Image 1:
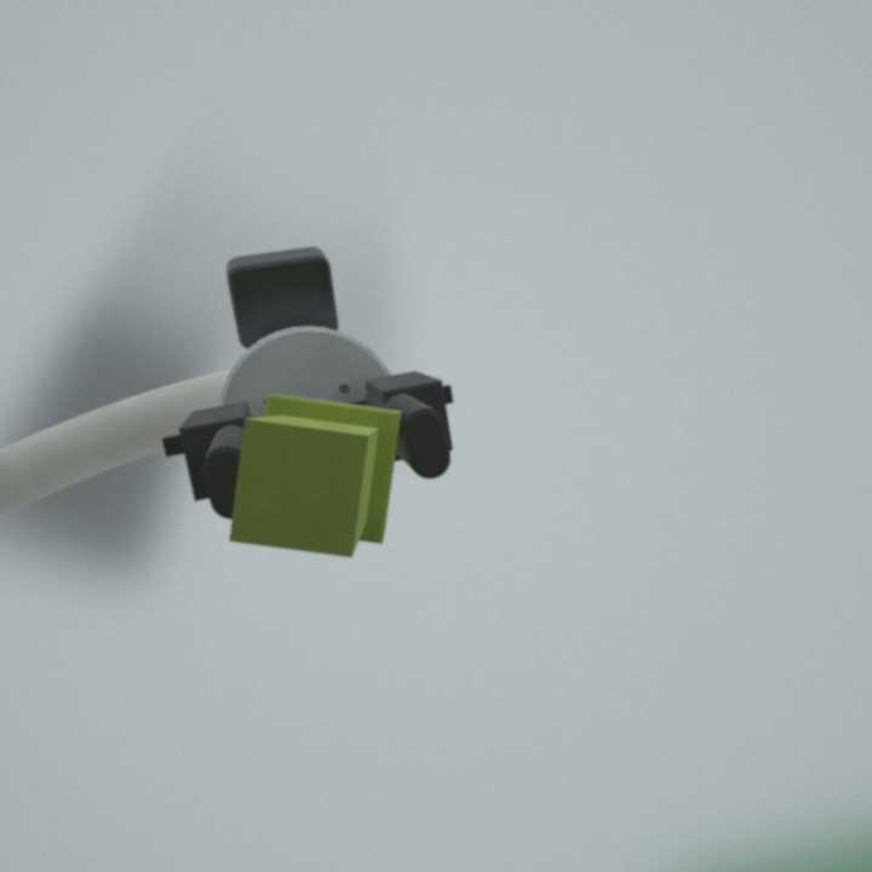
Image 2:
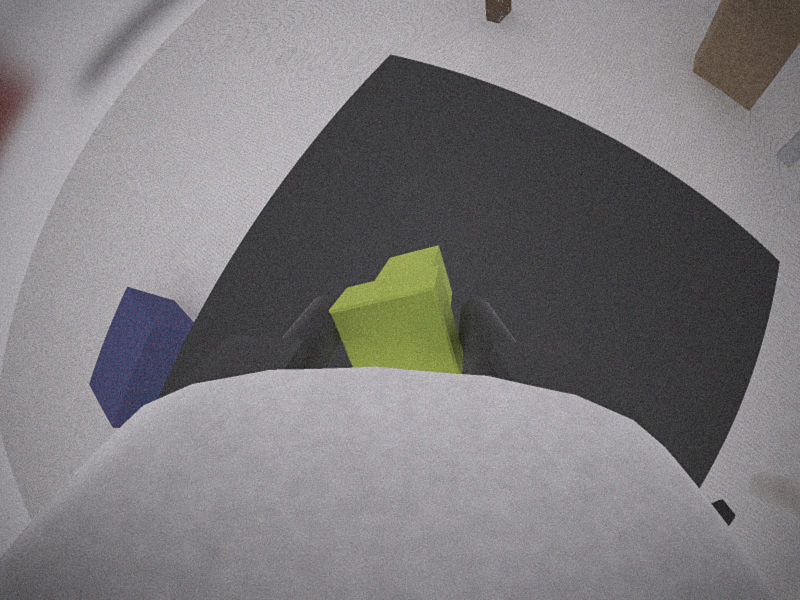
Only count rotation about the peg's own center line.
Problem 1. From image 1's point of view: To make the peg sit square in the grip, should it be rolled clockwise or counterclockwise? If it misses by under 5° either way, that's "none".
Counterclockwise
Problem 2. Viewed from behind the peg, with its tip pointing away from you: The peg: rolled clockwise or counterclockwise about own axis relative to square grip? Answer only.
Counterclockwise
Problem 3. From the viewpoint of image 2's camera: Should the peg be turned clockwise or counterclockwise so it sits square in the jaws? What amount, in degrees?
Clockwise, 18.5°
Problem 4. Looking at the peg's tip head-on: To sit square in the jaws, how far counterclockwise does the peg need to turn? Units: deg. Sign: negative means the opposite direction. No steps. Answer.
18.5
